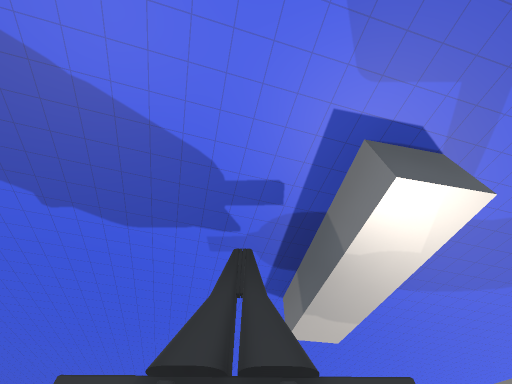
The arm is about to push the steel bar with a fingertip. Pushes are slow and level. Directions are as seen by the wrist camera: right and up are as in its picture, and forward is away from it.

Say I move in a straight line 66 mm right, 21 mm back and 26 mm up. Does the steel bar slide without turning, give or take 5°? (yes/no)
no
